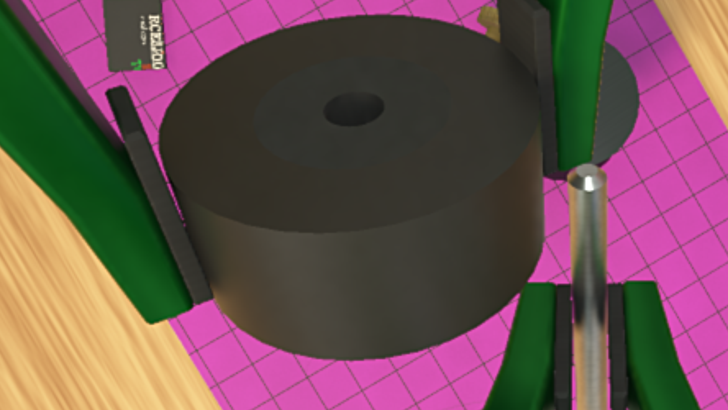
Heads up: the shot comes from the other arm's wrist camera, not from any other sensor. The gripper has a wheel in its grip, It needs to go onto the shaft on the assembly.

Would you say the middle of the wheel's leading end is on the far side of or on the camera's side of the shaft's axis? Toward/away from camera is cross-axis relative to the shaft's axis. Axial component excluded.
Camera's side
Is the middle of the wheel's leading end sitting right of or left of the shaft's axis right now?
Left
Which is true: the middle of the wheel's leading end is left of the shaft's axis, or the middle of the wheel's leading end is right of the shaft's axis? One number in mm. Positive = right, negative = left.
-25.4
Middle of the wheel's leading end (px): (379,239)
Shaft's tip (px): (587,170)
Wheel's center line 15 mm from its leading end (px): (358,133)
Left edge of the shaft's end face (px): (576,171)
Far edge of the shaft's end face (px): (585,163)
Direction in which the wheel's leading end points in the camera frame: [-0.01, 0.72, 0.69]
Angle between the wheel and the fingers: 1°
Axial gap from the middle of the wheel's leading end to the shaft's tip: 0.5 mm
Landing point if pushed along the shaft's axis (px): (380,242)
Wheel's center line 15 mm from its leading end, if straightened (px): (356,133)
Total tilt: 1°
